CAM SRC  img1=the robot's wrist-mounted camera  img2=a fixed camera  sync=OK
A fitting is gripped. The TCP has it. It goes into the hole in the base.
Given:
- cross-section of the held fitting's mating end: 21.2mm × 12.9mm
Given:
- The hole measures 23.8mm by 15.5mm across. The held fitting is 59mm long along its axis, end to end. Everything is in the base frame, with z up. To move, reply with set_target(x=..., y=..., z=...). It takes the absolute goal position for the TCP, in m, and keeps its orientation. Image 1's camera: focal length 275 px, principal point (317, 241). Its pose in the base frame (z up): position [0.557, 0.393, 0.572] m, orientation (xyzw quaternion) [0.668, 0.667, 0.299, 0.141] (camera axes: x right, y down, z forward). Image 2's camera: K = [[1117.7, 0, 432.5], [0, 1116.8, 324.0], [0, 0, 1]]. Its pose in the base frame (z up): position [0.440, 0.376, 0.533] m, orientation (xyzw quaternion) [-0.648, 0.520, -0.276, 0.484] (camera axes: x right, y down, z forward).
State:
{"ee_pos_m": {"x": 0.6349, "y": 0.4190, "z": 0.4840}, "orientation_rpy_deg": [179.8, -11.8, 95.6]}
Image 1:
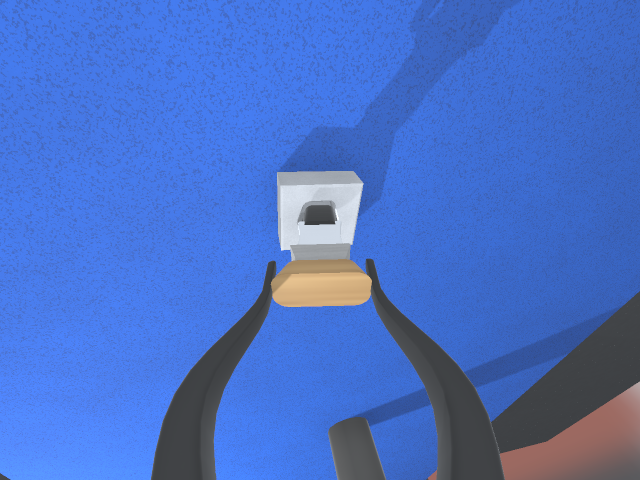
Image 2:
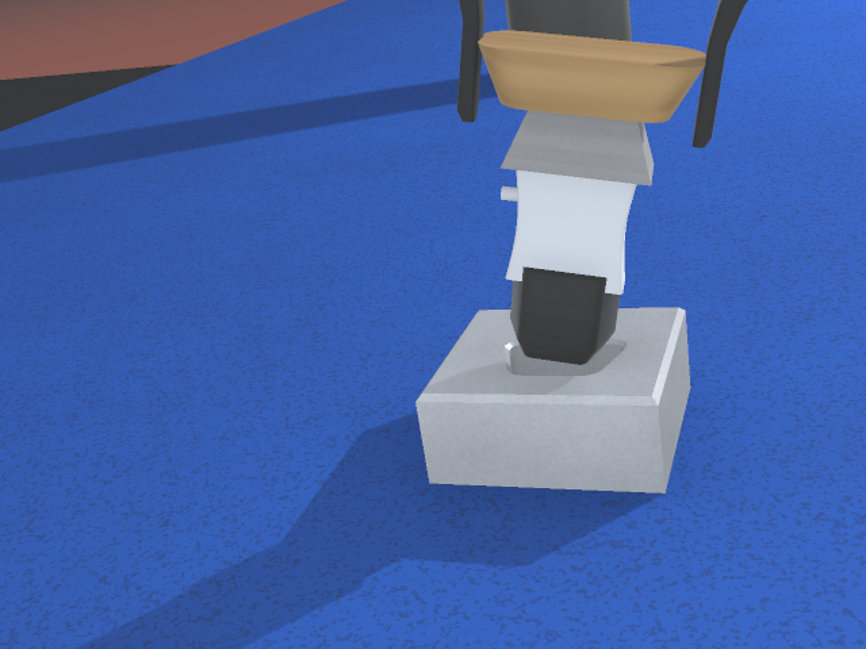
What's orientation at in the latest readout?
[179.8, -11.8, 95.6]

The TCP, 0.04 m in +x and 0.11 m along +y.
set_target(x=0.6749, y=0.5290, z=0.4840)

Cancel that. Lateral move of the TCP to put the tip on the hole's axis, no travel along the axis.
set_target(x=0.6370, y=0.4192, z=0.4840)
